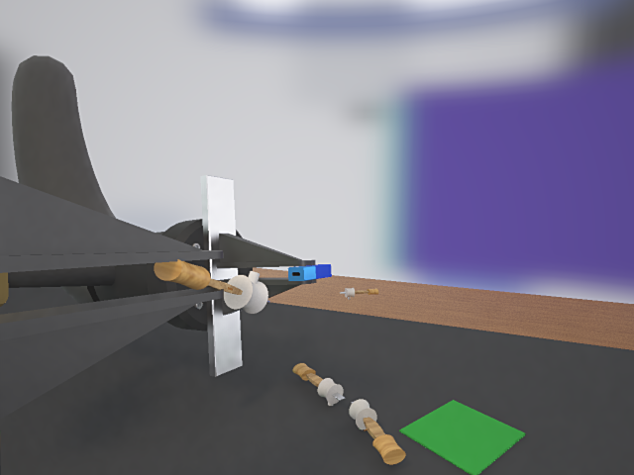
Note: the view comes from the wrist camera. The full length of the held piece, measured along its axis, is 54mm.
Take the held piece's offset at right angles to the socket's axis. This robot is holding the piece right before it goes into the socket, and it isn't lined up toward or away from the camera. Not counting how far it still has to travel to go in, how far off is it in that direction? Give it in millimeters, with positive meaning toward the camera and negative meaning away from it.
+6 mm
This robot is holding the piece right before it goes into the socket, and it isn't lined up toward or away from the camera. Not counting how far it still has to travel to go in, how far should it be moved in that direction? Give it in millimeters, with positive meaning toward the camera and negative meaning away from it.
-6 mm
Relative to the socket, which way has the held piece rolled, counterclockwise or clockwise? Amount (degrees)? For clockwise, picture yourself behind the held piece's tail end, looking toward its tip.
Can't tell exactly from this view: probably between 19.0° clockwise and 13.0° counterclockwise. A closer look or another angle would help.
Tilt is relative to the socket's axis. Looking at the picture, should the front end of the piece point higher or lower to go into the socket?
higher
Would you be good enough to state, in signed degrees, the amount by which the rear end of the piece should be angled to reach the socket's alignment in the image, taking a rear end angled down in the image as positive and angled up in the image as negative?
+17.5°
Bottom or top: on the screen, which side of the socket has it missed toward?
bottom
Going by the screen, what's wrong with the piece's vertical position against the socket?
It's low
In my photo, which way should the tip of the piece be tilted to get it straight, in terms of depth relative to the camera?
Toward the camera
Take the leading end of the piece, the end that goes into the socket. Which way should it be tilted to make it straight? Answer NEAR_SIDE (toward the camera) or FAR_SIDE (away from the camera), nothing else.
NEAR_SIDE
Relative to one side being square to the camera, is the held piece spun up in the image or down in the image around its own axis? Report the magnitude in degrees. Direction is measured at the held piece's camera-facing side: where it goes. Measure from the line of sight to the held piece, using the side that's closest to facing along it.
Unclear from this view: somewhere between 8.0° up and 24.0° down. A closer look or another angle would help.
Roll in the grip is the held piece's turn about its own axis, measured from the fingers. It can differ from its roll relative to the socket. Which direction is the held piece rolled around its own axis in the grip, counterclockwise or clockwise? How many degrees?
Hard to tell from this view: probably between 20.0° clockwise and 12.0° counterclockwise. A closer look or another angle would help.
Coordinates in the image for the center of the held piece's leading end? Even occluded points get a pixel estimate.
(265, 301)
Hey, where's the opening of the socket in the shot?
(296, 274)
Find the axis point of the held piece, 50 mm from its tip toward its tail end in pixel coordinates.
(178, 271)
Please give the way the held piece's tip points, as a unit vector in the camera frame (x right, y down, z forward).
[0.45, 0.33, 0.83]
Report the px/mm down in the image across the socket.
2.0
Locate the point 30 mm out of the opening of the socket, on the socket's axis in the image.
(252, 279)
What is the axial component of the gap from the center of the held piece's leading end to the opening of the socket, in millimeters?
30 mm
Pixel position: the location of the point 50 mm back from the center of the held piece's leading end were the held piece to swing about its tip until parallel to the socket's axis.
(156, 323)
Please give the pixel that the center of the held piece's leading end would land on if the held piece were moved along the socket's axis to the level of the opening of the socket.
(309, 292)
